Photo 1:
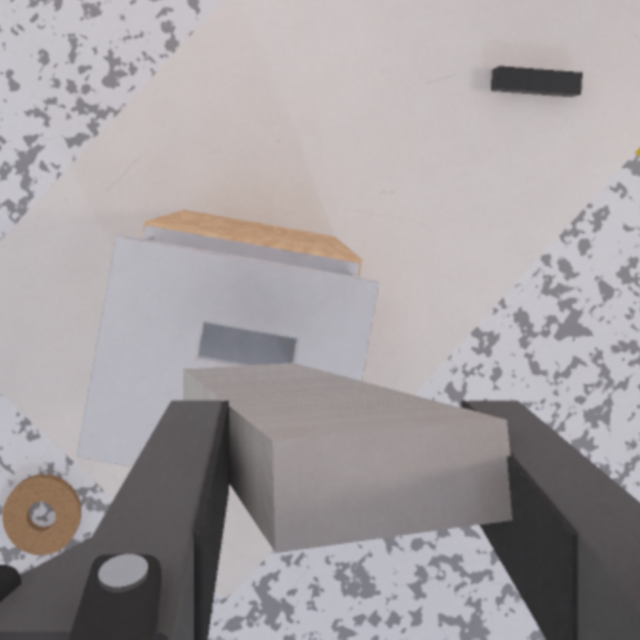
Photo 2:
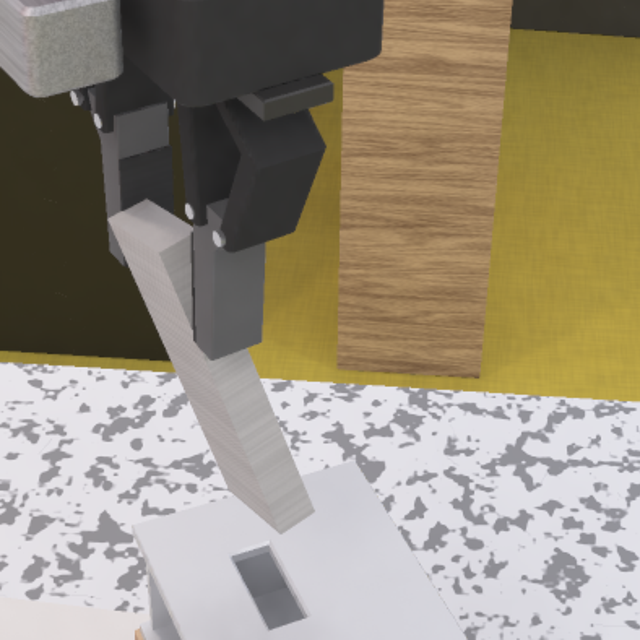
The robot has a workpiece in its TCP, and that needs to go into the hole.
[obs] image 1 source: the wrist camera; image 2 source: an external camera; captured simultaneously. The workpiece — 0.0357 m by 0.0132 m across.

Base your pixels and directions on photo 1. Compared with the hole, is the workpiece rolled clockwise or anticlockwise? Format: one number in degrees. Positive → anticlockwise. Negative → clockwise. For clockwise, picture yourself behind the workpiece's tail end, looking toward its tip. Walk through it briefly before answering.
Across its tip, its midline runs from (240, 365) to (241, 410)
Matched to the hole, that would run from (244, 366) to (237, 410)
So it's rolled about 10° anticlockwise
Answer: 10

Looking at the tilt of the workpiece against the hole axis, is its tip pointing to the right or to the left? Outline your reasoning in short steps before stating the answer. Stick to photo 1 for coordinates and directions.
Tip at (240, 388)
50 mm back along its center line: (284, 413)
If it were straight, that would be at (228, 466)
The difference has a component of 47.8 px to the right
At about 4.38 px/mm, that's 47.8 / 4.38 = 10.9 mm
Its tail end leans asin(10.9 / 50) = 13° that way, so its tip points to the left
Answer: Left

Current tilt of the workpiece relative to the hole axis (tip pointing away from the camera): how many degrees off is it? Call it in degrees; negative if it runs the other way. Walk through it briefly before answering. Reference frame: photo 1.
Tip at (240, 388)
50 mm back along its center line: (284, 413)
If it were straight, that would be at (228, 466)
The difference has a component of 55.3 px nearer to the camera
At about 4.42 px/mm, that's 55.3 / 4.42 = 12.5 mm
Its tail end leans asin(12.5 / 50) = 14° that way, so its tip points further from the camera
Answer: 14
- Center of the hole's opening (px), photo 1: (247, 349)
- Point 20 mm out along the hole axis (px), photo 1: (244, 365)
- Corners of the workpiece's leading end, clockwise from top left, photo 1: (183, 369), (294, 362), (296, 406), (182, 415)
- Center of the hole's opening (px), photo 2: (269, 584)
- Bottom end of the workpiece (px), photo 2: (271, 501)
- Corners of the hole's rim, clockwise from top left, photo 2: (231, 554), (268, 542), (308, 615), (269, 628)
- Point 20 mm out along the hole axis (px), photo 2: (268, 542)
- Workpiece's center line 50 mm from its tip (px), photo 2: (219, 380)
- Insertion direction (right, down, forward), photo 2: [-0.08, 0.81, 0.58]
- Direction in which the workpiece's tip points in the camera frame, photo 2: [0.25, 0.83, 0.51]
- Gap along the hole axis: 38.6 mm
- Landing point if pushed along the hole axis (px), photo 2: (272, 583)
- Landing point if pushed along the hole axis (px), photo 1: (246, 352)

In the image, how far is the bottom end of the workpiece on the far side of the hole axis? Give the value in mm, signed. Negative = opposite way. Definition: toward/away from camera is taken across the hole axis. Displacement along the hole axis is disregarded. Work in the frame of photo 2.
0.4
